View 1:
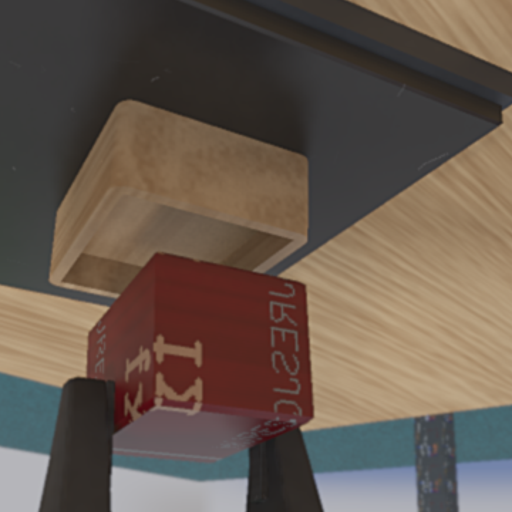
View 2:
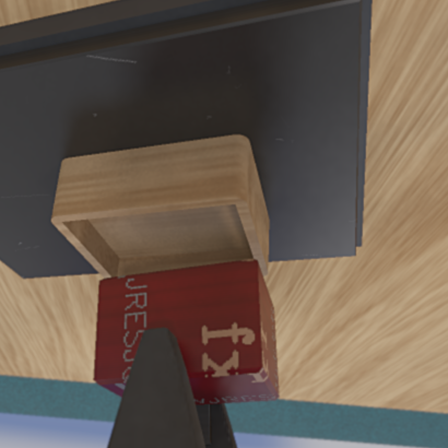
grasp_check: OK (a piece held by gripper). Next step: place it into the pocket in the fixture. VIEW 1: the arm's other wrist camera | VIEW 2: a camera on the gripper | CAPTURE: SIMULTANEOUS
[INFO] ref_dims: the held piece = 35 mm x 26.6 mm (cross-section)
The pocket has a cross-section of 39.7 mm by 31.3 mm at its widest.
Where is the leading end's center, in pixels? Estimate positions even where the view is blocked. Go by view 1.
x=188, y=306
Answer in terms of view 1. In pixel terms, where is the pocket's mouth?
x=167, y=262
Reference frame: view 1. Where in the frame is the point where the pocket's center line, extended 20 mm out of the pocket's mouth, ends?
x=160, y=363
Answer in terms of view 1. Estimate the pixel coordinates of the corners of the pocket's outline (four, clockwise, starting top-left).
x=123, y=193, x=294, y=239, x=197, y=310, x=60, y=281
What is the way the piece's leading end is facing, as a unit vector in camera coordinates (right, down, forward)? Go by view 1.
[0.00, -0.95, 0.33]
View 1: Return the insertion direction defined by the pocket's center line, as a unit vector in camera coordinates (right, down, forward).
[0.05, -0.96, 0.28]
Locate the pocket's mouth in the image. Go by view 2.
x=166, y=249
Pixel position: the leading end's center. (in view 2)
x=191, y=291
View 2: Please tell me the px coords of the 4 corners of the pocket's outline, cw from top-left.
x=61, y=221, x=235, y=204, x=259, y=273, x=116, y=282
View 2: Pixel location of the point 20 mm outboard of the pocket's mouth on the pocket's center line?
x=159, y=326
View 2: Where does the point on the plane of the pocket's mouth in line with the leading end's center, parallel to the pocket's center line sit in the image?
x=194, y=251
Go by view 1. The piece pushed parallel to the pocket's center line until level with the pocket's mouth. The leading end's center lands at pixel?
x=191, y=252
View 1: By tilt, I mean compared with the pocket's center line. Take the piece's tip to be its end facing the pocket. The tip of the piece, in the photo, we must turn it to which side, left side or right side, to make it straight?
right
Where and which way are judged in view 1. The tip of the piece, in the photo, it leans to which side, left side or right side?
left
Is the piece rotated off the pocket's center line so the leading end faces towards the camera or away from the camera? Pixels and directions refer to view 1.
away
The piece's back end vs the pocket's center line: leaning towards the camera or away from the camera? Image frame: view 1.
towards
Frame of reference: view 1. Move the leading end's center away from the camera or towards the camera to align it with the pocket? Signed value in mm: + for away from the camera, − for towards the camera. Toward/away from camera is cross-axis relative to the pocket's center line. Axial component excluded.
5
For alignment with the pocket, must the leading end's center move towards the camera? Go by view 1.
no
